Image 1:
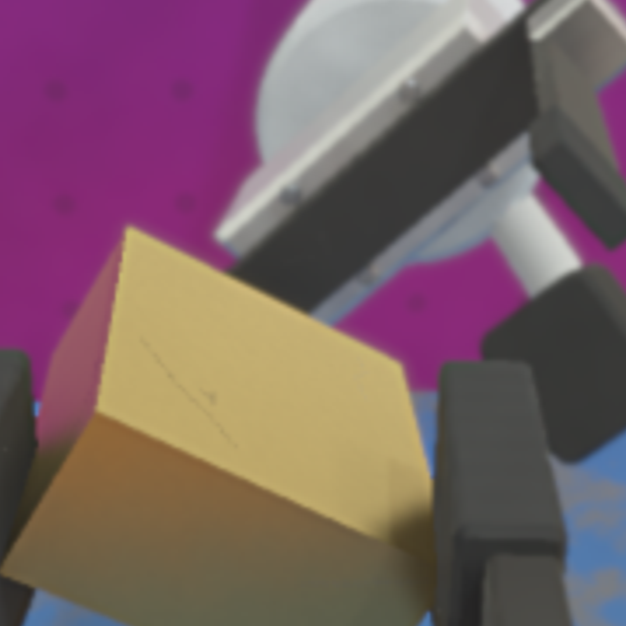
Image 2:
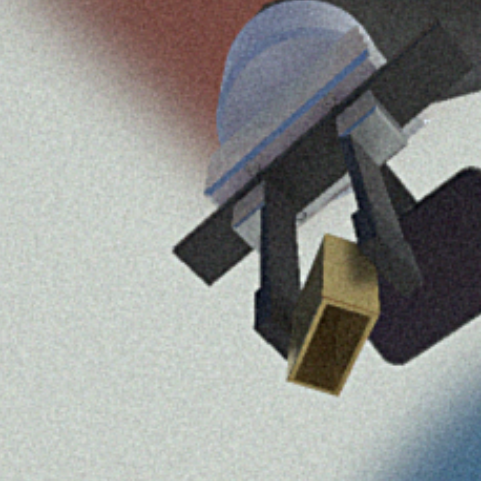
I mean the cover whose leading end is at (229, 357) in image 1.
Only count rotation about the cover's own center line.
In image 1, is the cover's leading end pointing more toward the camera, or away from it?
away
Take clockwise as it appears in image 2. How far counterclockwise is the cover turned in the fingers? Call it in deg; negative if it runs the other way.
+30
